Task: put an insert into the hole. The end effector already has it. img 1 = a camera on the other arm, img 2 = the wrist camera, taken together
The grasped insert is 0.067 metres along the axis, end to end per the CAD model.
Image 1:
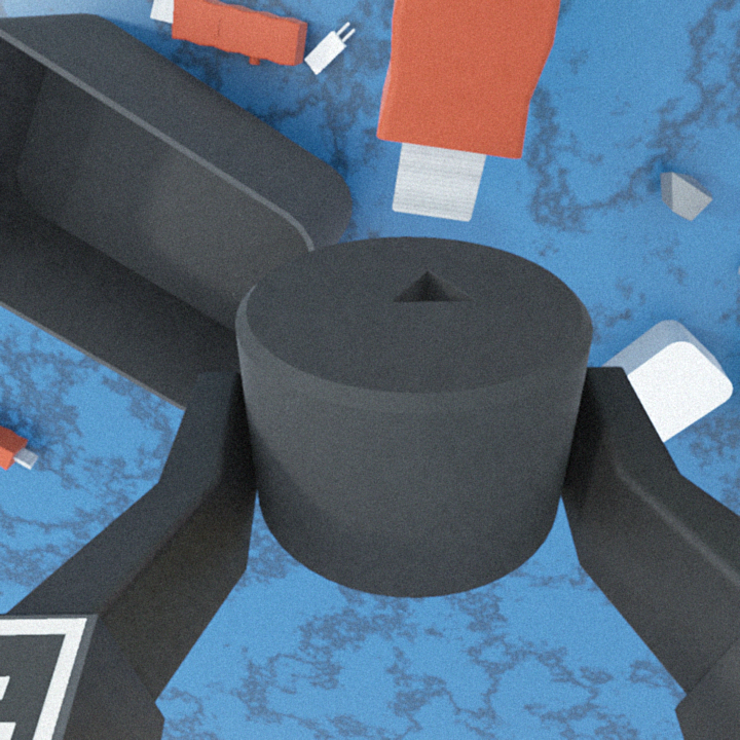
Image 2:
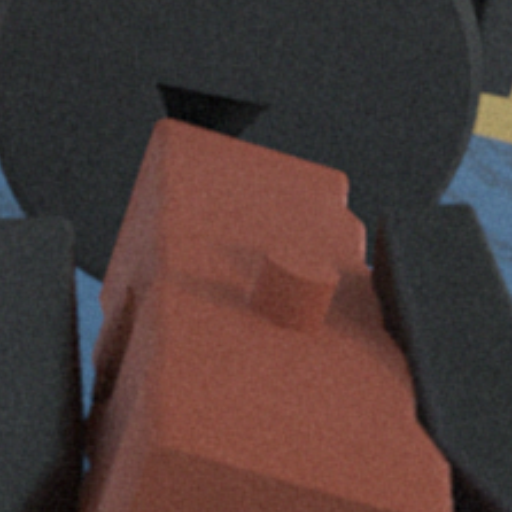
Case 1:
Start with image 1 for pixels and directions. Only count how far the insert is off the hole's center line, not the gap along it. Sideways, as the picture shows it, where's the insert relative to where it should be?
Too far left
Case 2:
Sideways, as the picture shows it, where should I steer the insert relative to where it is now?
Further right
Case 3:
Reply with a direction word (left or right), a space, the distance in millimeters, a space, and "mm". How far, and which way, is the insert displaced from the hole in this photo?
left 0.7 mm
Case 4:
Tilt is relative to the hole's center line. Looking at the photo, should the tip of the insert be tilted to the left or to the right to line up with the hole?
To the right.
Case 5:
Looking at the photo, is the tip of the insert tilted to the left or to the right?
To the left.
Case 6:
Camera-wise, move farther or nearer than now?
Nearer
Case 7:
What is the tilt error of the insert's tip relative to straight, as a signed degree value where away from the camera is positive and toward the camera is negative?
+7°
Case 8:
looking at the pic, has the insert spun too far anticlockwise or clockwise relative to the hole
clockwise
